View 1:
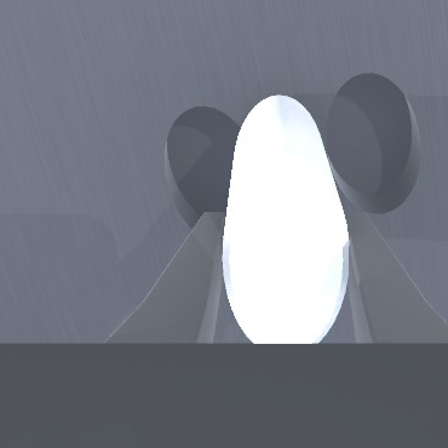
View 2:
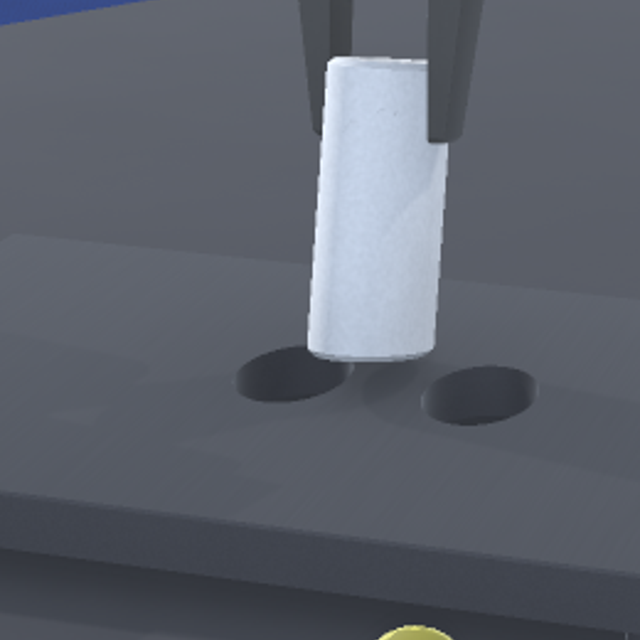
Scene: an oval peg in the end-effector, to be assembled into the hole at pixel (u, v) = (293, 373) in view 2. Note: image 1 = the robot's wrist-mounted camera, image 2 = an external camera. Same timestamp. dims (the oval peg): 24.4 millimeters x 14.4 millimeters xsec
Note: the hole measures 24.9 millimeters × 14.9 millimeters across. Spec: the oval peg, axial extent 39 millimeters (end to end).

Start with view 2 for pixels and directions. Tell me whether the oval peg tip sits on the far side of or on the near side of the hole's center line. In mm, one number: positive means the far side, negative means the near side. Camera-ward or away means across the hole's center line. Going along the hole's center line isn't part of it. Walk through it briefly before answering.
View 2: tip at (370, 353), hole at (293, 373)
View 1: tip at (279, 171), hole at (213, 177)
Let g be the gap along the axis, d the offset away from view 2's camera, and s the offset to the right in view 2
s ≈ 10.3 mm
In view 2 it looks 2.8 mm out along the axis: 0.95 g + 0.32 d = 2.8
In view 1 it looks -1.0 mm out along the axis: 0.44 g - 0.77 d - 0.45 s = -1.0
Solving: g = 3.8 mm, d = -2.5 mm
=> -2.5
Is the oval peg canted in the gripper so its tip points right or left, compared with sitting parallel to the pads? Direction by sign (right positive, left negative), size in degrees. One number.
-1
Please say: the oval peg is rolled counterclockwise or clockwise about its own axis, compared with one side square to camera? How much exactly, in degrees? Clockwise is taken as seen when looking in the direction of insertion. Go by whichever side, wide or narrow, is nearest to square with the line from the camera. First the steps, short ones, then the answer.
Across its tip, its midline runs from (329, 347) to (412, 358)
Square to the camera, that would run from (323, 349) to (417, 356)
So it's rolled about 27° clockwise
=> clockwise, 27 deg
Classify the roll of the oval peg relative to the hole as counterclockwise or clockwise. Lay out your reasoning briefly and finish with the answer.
Across its tip, its midline runs from (329, 347) to (412, 358)
Matched to the hole, that would run from (325, 348) to (415, 357)
So it's rolled about 11° clockwise
=> clockwise
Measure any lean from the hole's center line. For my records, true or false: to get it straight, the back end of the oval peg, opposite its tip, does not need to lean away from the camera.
True
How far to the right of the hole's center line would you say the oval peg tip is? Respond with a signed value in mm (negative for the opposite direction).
10.3
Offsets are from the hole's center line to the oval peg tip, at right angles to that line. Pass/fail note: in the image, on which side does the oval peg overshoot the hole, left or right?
Right
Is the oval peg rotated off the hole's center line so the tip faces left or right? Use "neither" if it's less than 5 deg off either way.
neither
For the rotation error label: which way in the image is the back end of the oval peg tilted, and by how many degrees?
Right, 3°
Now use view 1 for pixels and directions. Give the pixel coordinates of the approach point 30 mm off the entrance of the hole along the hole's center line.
(212, 280)
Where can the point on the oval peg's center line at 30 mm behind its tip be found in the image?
(284, 234)
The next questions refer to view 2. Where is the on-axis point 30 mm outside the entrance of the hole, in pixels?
(296, 157)
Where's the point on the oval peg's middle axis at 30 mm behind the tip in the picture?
(386, 129)
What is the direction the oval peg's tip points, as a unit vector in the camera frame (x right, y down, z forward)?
[-0.07, 1.00, 0.03]
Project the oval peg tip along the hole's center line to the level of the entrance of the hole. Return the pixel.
(370, 380)
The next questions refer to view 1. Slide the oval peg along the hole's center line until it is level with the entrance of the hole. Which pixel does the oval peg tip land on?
(277, 161)
